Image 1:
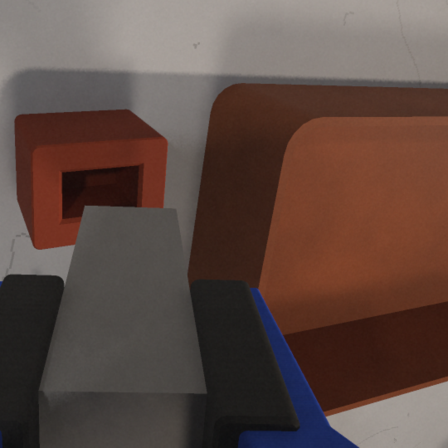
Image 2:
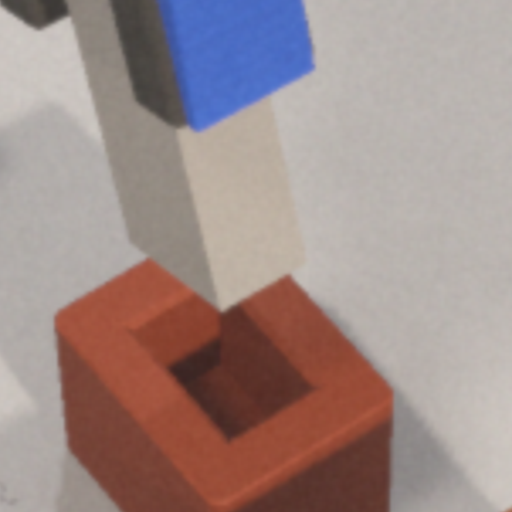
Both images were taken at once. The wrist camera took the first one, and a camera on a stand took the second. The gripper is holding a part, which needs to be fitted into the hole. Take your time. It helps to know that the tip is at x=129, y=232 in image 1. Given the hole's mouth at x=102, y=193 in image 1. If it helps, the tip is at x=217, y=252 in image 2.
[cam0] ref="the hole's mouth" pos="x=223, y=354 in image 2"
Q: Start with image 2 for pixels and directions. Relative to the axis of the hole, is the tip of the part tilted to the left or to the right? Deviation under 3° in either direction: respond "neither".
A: Right

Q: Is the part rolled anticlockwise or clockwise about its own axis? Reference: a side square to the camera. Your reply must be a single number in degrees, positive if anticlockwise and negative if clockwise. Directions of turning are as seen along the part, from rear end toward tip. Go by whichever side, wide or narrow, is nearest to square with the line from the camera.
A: 26

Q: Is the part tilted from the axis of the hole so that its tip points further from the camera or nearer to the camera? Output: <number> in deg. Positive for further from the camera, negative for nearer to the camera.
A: -18

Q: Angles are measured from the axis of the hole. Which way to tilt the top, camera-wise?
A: Toward the camera.
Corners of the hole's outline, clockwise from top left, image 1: x=62, y=173, x=140, y=166, x=138, y=211, x=62, y=220
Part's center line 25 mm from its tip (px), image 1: x=126, y=303
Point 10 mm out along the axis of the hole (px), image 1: x=114, y=211
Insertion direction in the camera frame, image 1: [-0.38, -0.33, 0.87]
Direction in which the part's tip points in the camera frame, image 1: [-0.03, -0.30, 0.95]
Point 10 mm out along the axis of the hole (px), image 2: x=221, y=304
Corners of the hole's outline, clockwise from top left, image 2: x=132, y=325, x=217, y=275, x=314, y=384, x=229, y=436
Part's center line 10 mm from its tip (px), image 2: x=199, y=179
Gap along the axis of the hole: 20.0 mm
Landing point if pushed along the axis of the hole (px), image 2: x=221, y=355
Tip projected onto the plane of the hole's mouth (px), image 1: x=102, y=194

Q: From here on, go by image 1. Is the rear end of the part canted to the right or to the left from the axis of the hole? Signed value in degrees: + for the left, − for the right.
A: 20

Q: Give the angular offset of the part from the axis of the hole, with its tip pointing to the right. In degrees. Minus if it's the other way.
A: 20
